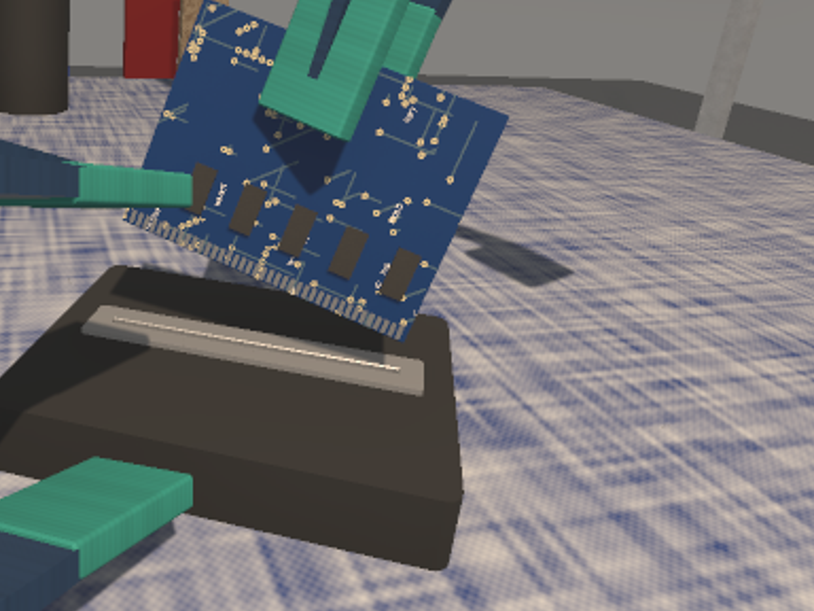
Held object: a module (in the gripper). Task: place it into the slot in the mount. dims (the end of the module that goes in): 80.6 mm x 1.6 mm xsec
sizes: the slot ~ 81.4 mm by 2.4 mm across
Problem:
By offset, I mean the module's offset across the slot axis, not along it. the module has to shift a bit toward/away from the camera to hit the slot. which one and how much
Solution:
away, 4.5 mm

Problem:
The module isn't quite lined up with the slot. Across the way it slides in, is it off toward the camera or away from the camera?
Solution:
toward

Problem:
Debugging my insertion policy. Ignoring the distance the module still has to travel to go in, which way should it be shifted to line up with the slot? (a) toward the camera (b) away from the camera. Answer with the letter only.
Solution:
b

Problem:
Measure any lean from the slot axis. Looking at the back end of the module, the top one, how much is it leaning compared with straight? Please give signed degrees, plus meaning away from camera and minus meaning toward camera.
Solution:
+9°

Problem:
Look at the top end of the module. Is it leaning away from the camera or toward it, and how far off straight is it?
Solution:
Away from the camera, 9 degrees

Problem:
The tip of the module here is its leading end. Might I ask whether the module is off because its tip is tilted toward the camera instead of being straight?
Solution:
Yes

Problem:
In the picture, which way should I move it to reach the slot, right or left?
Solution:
left

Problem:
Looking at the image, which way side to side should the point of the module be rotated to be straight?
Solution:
Right

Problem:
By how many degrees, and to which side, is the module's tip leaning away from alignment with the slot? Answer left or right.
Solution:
17 degrees, left

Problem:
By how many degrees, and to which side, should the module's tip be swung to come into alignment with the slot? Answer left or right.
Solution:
17 degrees, right
